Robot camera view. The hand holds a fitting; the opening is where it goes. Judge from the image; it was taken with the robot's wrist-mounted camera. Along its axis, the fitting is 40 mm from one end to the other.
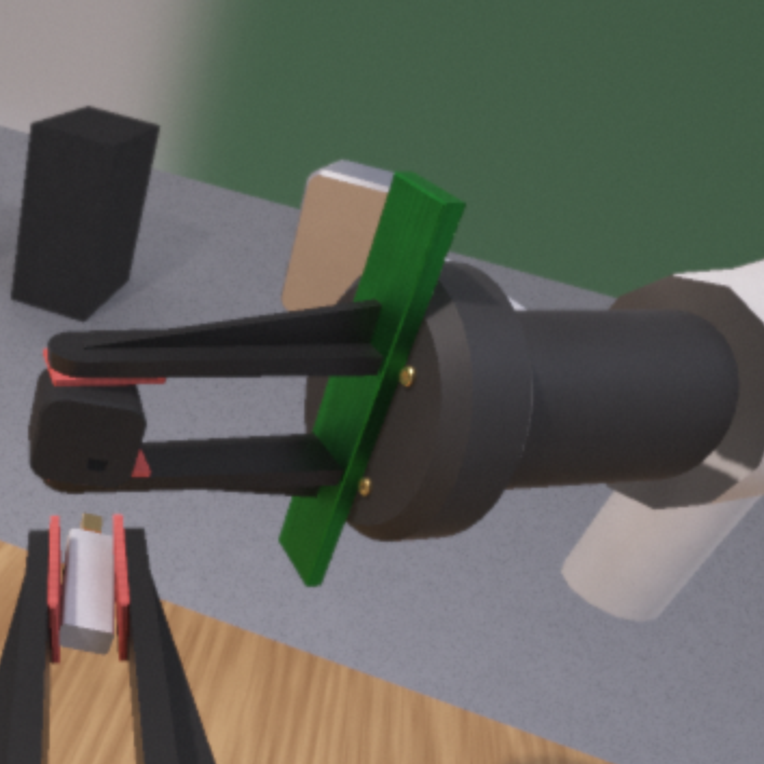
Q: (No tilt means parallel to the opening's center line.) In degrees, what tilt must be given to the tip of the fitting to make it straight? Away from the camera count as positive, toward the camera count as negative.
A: -3°
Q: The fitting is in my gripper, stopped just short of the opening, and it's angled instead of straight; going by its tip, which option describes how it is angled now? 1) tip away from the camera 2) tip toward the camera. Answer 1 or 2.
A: 1
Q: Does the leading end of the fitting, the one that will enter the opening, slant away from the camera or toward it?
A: away
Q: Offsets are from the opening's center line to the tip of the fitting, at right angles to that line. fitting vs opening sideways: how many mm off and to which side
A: 3.0 mm, left
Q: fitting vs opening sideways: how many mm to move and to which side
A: 3.0 mm, right
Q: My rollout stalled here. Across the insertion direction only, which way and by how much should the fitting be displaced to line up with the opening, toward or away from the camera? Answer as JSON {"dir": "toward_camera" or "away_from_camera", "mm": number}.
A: {"dir": "toward_camera", "mm": 2.5}
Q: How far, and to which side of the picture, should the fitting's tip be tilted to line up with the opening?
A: 6° to the left
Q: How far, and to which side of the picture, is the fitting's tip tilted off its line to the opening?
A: 6° to the right
